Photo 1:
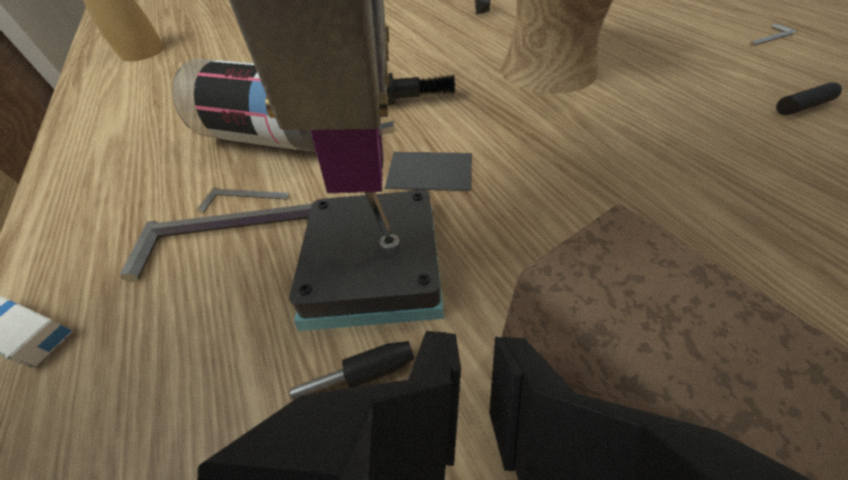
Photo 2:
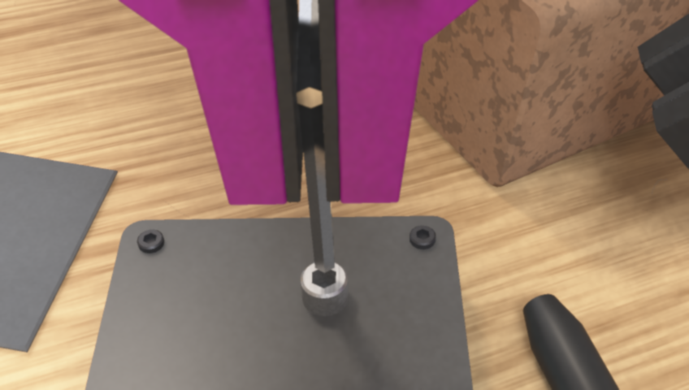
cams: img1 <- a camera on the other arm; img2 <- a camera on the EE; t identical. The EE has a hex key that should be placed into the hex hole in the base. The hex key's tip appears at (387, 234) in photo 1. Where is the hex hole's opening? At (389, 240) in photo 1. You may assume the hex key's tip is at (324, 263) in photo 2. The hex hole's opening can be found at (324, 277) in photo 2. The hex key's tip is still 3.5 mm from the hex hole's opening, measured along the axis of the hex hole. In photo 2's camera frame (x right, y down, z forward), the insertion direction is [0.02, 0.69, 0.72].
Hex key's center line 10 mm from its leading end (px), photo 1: (379, 214)
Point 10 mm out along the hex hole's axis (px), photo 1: (385, 220)
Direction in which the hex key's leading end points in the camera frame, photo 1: [0.22, 0.67, 0.71]
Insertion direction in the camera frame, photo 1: [0.06, 0.69, 0.72]
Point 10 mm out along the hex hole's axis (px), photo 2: (321, 235)
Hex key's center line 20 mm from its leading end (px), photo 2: (318, 189)
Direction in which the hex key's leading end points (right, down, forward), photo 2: [0.02, 0.56, 0.83]
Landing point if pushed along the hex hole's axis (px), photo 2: (325, 277)
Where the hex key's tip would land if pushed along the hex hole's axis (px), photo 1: (389, 240)
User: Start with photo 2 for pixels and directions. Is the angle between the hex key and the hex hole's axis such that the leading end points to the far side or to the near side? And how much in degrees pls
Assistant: 9° to the far side
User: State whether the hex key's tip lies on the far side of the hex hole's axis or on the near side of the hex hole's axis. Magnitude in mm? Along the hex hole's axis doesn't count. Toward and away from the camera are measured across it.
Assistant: 0.0 mm
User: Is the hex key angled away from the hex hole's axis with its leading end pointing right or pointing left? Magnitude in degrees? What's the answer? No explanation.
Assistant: 1° right
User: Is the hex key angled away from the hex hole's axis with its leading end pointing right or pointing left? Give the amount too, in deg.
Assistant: 1° right
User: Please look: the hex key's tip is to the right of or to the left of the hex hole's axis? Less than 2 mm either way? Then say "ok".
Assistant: ok
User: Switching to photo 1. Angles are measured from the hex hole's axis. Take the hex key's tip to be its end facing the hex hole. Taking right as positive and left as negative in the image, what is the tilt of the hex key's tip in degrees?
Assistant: 9°
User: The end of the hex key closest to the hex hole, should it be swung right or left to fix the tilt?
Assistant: It should be swung left.
